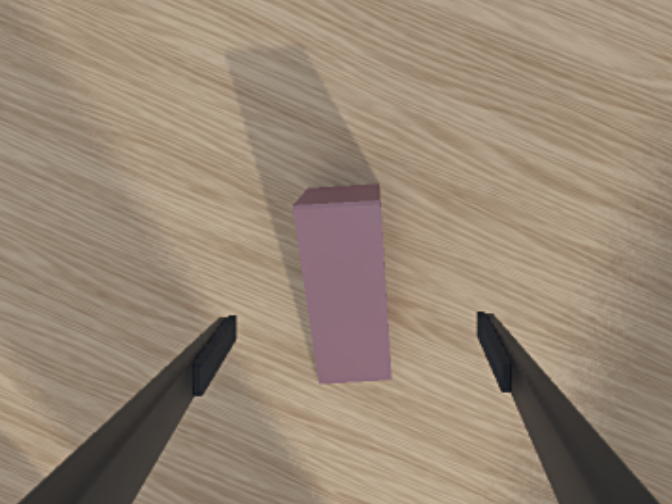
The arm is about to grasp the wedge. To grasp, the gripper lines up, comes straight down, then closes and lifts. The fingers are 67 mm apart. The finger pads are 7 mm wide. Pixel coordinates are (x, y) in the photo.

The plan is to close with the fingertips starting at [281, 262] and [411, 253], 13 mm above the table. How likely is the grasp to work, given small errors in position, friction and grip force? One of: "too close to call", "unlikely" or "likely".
likely
